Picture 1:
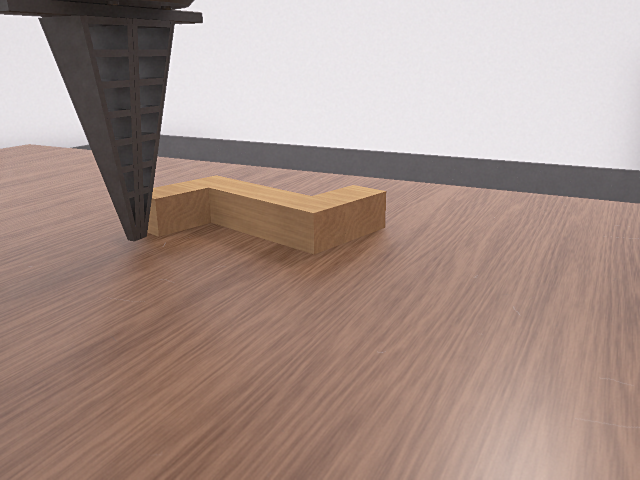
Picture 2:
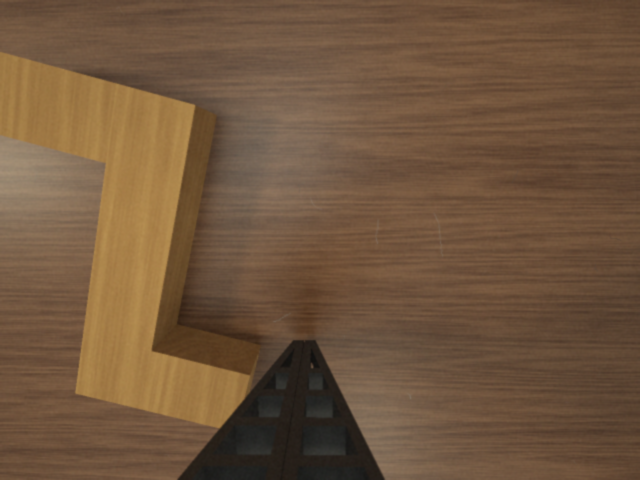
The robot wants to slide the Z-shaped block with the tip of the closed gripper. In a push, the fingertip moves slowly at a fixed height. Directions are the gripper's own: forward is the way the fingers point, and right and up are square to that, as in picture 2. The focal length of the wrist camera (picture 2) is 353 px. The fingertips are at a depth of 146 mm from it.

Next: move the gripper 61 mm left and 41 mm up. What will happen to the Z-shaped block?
It slides along with almost no turn.
